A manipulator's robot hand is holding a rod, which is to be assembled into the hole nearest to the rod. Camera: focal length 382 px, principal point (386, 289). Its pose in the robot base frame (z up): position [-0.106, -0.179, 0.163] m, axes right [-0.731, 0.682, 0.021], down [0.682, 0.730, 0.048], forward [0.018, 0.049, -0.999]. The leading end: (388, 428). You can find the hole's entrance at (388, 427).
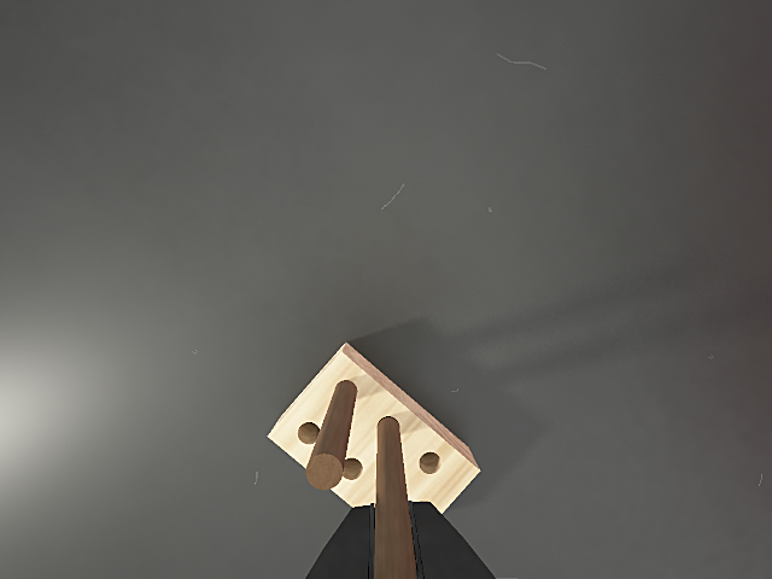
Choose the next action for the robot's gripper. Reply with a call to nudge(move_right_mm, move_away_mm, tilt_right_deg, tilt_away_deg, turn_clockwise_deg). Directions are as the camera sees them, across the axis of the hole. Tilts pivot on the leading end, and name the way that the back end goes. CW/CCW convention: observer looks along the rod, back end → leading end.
nudge(0.0, 0.1, 0, 0, 0)

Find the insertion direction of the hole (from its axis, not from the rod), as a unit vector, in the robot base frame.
[0.00, 0.00, -1.00]

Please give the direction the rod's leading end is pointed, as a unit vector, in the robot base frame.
[-0.01, 0.00, -1.00]

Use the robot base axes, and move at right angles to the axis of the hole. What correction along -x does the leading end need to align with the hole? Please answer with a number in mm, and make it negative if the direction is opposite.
0

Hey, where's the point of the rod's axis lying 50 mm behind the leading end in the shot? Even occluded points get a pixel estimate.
(392, 510)

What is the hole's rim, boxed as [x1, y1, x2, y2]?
[376, 416, 399, 438]

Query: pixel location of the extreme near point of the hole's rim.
(387, 416)

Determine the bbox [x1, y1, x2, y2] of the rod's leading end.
[377, 417, 399, 439]

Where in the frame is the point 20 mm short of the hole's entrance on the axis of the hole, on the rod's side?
(389, 451)

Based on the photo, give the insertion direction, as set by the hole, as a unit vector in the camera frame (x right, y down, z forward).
[-0.02, -0.05, 1.00]

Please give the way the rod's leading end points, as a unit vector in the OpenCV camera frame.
[-0.01, -0.05, 1.00]

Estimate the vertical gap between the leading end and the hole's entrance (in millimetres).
1 mm

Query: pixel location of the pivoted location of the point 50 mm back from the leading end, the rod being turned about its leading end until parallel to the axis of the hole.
(393, 510)

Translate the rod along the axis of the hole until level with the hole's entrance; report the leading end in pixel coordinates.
(388, 427)

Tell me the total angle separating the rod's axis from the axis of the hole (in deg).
0°
